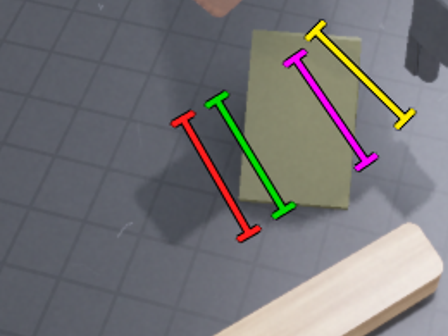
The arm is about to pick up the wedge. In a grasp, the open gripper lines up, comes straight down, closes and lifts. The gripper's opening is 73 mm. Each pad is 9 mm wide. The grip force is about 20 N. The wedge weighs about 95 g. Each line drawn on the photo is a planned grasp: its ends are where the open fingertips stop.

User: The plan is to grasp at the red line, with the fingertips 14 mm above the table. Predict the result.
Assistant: The fingers miss it, and close on air.
